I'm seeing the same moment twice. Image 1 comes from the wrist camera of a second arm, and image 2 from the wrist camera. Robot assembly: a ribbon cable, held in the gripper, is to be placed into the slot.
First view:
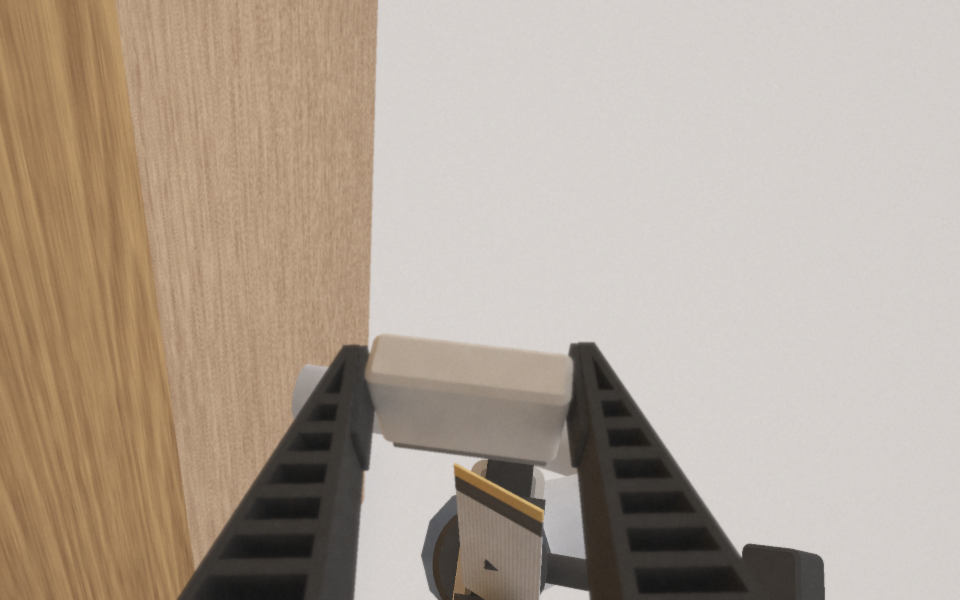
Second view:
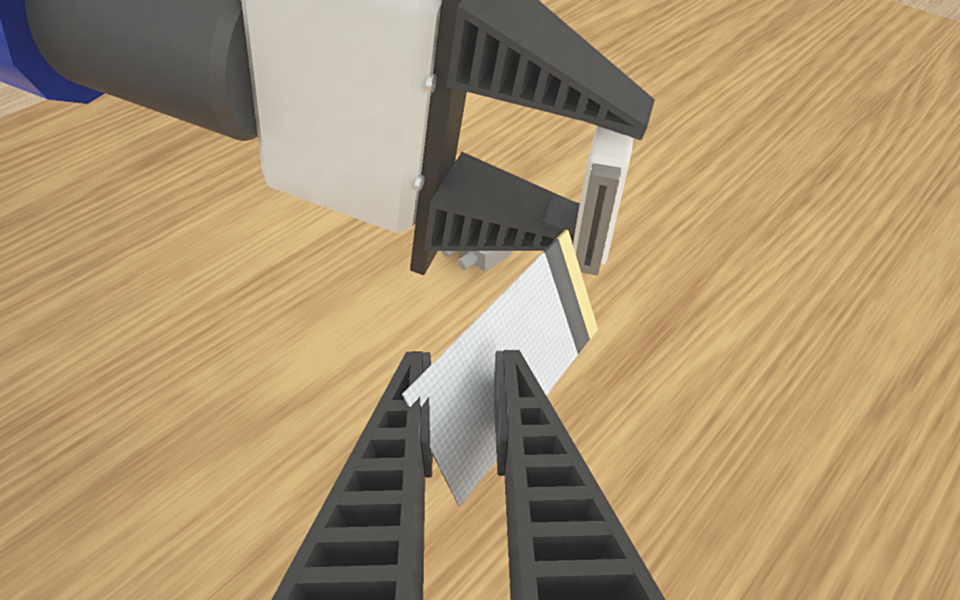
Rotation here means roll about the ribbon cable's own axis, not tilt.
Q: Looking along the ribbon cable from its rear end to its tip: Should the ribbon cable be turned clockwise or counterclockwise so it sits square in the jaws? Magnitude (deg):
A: 24° clockwise

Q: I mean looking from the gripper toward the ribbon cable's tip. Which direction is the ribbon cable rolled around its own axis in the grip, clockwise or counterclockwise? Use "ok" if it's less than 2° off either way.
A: counterclockwise

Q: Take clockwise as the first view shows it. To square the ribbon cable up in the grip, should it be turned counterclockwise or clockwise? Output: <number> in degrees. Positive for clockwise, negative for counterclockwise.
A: -24
